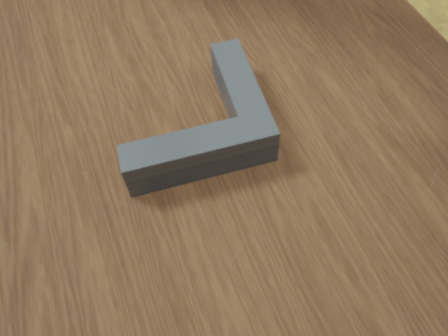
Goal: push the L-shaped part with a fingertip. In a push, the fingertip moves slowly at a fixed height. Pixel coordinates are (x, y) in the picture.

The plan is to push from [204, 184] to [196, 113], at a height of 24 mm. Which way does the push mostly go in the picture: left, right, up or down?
up

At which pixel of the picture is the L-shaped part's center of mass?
[217, 124]

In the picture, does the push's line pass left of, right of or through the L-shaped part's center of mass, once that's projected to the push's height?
Left of it

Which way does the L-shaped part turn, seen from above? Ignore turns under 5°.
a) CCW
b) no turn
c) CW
c
